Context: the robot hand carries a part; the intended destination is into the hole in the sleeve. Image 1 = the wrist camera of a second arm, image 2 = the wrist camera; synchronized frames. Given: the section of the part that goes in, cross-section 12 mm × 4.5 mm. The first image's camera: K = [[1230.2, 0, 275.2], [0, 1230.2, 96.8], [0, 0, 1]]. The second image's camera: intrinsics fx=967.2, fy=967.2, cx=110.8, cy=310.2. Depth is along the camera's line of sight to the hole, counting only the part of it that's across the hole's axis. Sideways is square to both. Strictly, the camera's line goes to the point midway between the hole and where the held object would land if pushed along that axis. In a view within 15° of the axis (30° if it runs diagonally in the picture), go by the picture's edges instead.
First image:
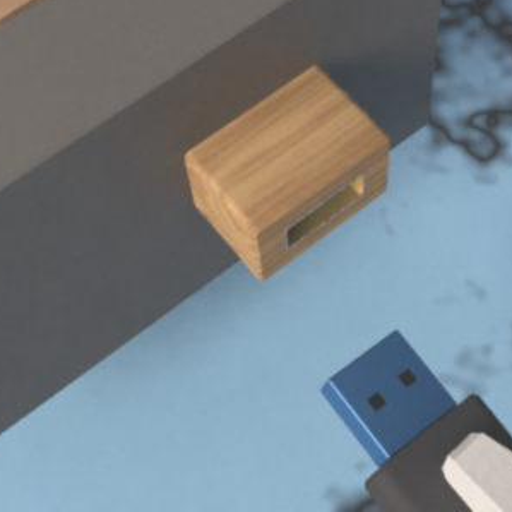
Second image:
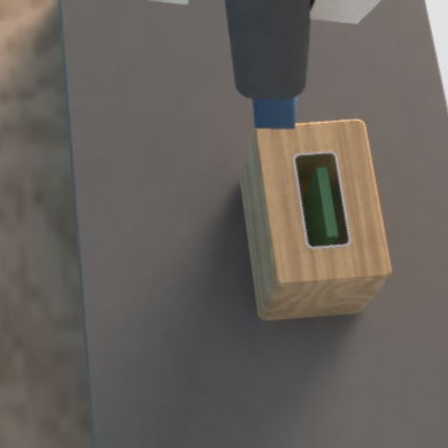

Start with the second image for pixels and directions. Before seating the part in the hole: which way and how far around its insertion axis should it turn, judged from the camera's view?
counterclockwise 12°
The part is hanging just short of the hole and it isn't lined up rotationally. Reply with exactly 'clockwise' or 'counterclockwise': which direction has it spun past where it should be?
clockwise
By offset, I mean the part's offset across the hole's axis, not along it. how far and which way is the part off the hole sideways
9.8 mm left
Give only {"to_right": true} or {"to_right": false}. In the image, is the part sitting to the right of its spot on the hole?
{"to_right": false}
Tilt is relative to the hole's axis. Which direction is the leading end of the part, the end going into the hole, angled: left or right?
right
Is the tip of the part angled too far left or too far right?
Too far right
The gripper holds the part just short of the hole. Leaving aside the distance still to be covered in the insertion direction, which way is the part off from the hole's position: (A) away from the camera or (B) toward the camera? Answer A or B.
A
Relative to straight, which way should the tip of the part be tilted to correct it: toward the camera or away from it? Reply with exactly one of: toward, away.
toward
